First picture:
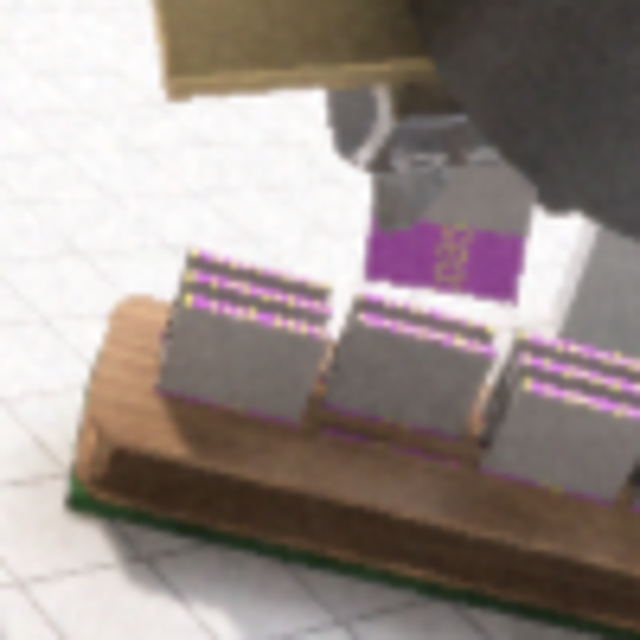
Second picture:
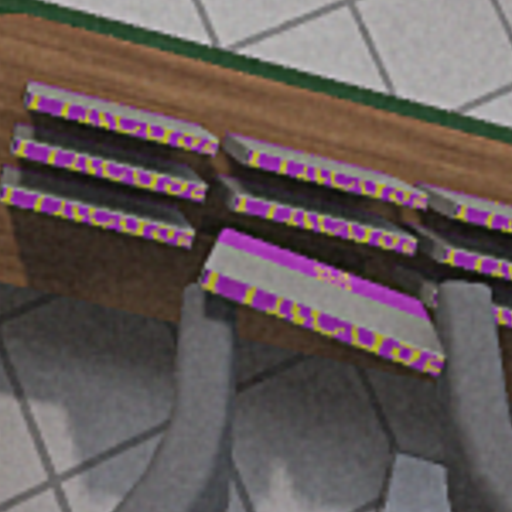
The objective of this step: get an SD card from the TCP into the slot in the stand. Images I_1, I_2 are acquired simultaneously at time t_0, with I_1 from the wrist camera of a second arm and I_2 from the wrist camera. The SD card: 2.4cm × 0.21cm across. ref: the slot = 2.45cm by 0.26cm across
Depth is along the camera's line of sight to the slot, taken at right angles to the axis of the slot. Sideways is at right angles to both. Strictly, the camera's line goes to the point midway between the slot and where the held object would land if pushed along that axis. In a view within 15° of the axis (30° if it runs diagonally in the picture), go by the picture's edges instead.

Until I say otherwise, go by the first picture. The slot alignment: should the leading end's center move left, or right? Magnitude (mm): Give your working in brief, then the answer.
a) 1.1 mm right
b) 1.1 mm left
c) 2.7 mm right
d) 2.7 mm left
Leading end at (439, 290), slot at (389, 443)
Gap along the axis ≈ 31.5 mm
Pushed straight in, it lands at (376, 432)
Its miss has a component of 16.2 px left
Scale that way ≈ 6.11 px/mm
Offset = 16.2 / 6.11 = 2.7 mm
So: c
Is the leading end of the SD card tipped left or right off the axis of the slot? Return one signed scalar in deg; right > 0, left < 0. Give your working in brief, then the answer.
Leading end at (439, 290)
20 mm back along its center line: (455, 183)
If it were straight, that would be at (482, 187)
The difference has a component of 26.2 px left
At about 6.96 px/mm, that's 26.2 / 6.96 = 3.8 mm
Its back end leans asin(3.8 / 20) = 11° that way, so its leading end points right
So: 11
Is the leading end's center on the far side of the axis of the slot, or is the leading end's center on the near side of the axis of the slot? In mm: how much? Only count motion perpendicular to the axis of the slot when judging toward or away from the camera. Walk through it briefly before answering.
The first picture: leading end at (439, 290), slot at (389, 443)
The second picture: leading end at (319, 272), slot at (286, 244)
Let g be the gap along the axis, d the offset away from the first picture's camera, and s the offset to the right in the first picture
s ≈ -2.7 mm
In the first picture it looks 23.8 mm out along the axis: 0.74 g + 0.68 d = 23.8
In the second picture it looks -0.3 mm across the axis (down is positive): -0.98 d - 0.21 s = -0.3
Solving: g = 31.3 mm, d = 0.9 mm
So: Far side, 0.9 mm
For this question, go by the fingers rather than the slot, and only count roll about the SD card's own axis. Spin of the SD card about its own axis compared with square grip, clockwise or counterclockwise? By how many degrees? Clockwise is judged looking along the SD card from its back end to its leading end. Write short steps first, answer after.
Across its leading end, its midline runs from (361, 278) to (516, 302)
Square in the fingers, that would run from (363, 297) to (513, 283)
So it's rolled about 20° clockwise
So: Clockwise, 20°
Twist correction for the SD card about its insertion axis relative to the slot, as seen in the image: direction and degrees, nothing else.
counterclockwise 5°
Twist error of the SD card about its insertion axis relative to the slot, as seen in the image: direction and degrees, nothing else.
clockwise 5°
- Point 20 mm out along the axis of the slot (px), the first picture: (429, 355)
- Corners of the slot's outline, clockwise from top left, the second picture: (203, 213), (372, 256), (367, 274), (198, 232)
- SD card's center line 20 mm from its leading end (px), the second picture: (320, 301)
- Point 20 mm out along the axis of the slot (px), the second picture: (314, 271)
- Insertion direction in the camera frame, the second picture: [-0.19, 0.04, 0.98]
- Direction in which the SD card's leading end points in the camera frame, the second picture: [0.00, 0.09, 1.00]
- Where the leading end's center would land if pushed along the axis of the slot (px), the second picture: (273, 229)
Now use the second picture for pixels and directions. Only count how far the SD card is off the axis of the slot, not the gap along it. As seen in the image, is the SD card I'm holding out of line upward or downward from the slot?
upward
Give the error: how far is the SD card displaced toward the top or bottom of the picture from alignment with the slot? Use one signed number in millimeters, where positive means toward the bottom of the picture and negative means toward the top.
-2.1 mm
